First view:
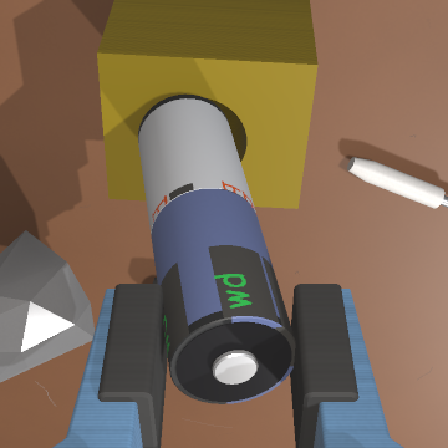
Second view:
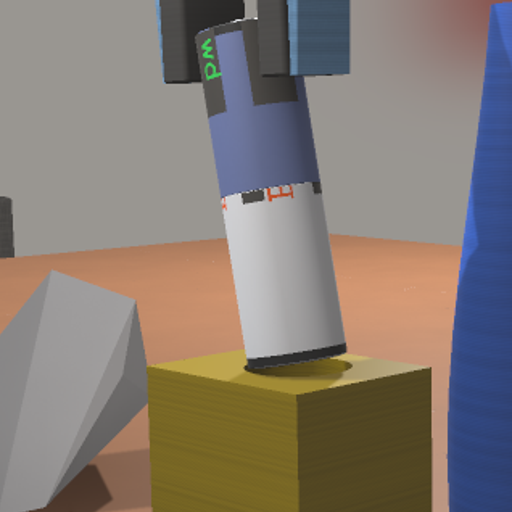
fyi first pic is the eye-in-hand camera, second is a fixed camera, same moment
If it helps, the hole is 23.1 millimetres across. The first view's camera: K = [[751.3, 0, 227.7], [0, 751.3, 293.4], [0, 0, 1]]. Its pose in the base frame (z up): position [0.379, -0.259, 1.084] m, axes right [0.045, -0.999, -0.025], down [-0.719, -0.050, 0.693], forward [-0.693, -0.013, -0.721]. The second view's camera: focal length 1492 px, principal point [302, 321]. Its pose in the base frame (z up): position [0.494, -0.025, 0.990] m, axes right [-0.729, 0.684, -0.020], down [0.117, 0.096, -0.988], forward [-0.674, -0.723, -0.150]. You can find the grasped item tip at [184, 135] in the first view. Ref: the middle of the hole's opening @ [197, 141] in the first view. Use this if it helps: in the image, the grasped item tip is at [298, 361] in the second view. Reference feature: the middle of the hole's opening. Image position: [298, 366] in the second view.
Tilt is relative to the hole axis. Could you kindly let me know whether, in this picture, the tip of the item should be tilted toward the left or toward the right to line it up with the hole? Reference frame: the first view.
The tip should be tilted toward the right.
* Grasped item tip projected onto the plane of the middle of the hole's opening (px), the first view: [184, 130]
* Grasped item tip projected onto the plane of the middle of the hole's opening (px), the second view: [298, 370]
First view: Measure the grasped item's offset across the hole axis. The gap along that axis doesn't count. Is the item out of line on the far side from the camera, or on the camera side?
On the camera side, 2.5 mm.
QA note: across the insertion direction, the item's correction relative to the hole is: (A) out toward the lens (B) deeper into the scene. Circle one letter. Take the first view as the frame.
B
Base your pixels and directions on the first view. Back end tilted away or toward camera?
toward
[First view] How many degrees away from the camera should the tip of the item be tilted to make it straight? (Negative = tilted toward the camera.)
-2°
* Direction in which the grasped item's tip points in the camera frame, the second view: [0.16, 0.99, 0.03]
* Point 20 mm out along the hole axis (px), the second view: [296, 272]
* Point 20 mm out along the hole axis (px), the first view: [192, 193]
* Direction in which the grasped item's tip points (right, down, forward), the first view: [-0.16, -0.68, 0.72]
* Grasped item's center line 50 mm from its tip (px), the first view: [216, 281]
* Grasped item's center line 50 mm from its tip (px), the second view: [260, 123]
